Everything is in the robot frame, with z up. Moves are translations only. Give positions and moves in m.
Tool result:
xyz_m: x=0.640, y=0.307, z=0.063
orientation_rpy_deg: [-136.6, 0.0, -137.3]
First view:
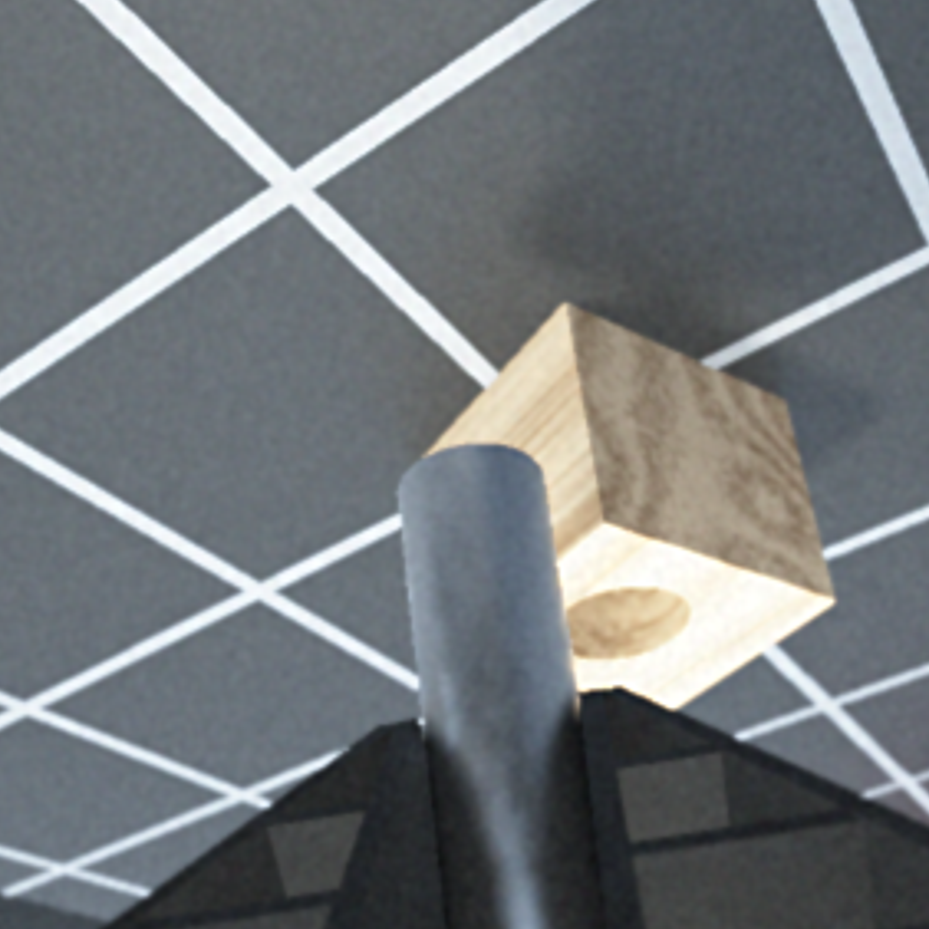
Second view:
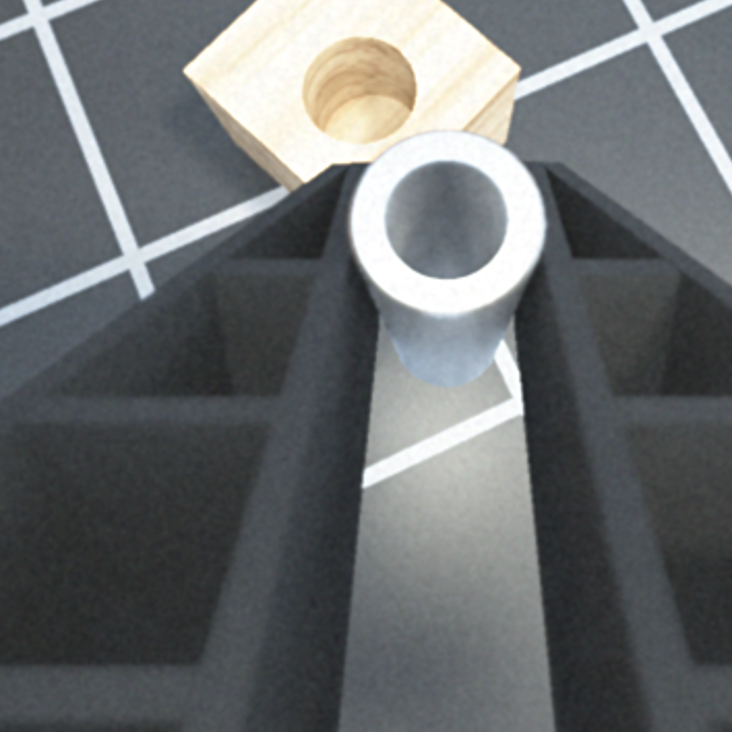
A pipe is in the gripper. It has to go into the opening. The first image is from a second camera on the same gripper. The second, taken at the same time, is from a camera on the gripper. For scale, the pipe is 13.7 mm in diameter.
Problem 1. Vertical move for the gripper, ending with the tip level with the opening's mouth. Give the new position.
x=0.640, y=0.307, z=0.059
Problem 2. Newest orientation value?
[-136.6, 0.0, -137.3]
